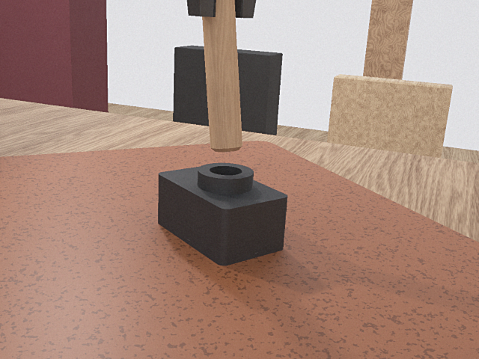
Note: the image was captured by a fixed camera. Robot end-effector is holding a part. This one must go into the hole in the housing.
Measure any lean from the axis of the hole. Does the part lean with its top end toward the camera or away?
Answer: away
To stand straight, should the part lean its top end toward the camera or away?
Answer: toward
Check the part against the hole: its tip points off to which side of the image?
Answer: Right
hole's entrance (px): (225, 170)
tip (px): (226, 150)
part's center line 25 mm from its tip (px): (223, 102)
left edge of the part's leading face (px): (214, 151)
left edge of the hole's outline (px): (209, 169)
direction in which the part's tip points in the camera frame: [0.06, 0.98, 0.17]
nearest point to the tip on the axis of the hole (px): (226, 150)
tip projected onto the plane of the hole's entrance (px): (225, 170)
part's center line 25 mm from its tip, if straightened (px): (229, 102)
